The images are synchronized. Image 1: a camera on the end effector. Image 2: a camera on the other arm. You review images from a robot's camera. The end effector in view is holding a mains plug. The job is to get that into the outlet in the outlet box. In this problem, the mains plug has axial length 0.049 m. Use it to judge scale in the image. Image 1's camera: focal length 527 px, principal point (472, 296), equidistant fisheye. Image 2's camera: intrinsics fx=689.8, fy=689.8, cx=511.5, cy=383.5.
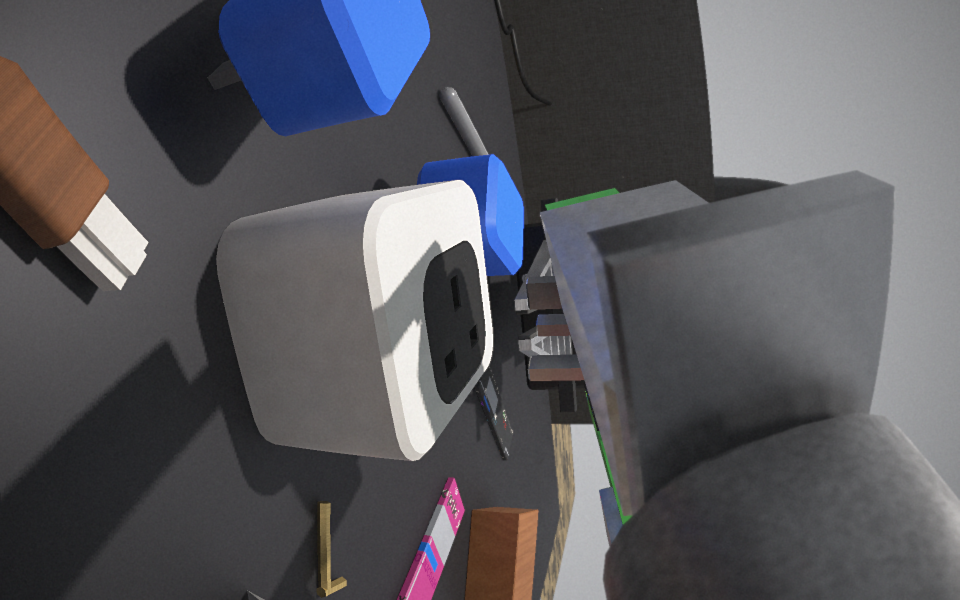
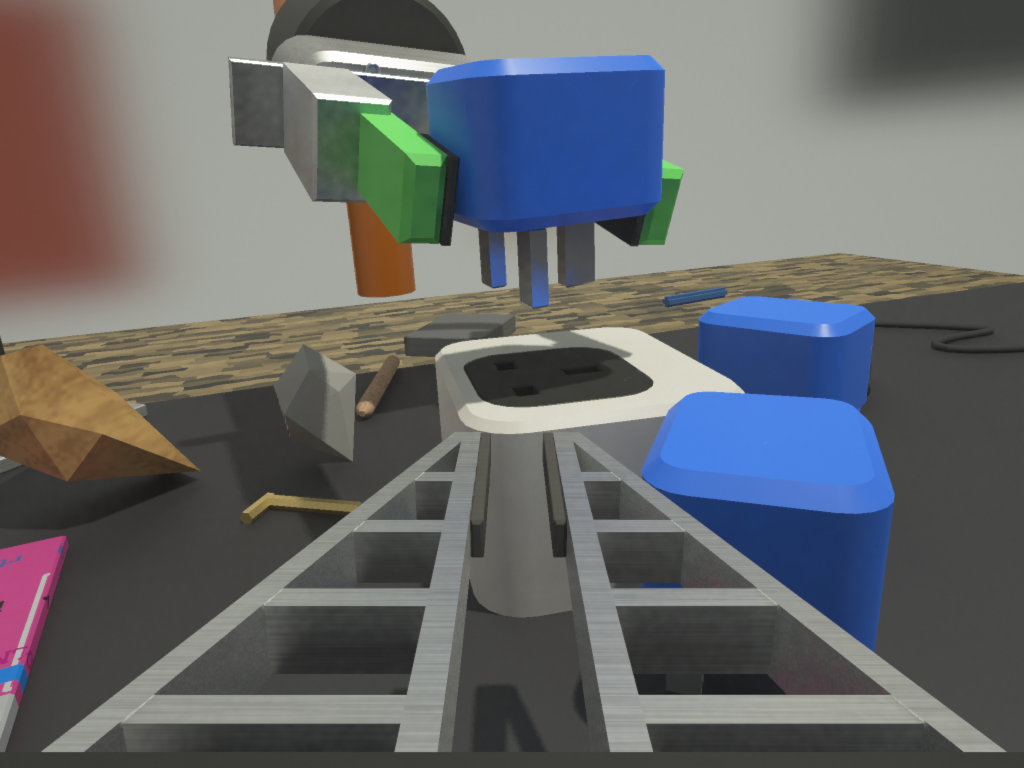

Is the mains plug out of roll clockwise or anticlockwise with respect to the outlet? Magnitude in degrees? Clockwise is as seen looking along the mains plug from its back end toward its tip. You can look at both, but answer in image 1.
anticlockwise, 13°
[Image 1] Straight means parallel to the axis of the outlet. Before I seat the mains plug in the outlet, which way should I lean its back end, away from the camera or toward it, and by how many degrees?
Toward the camera, by 4 degrees.
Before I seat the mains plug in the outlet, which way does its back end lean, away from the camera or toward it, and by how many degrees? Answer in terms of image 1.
Away from the camera, by 4 degrees.
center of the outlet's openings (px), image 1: (459, 318)
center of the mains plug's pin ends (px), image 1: (530, 317)
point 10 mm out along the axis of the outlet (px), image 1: (492, 317)
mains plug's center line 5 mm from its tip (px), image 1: (548, 316)
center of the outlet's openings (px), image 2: (552, 373)
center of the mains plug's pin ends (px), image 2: (549, 288)
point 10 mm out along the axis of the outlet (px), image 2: (551, 333)
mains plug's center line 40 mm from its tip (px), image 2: (543, 108)
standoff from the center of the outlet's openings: 21.0 mm
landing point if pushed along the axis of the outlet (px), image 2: (552, 373)
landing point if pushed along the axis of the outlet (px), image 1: (459, 318)
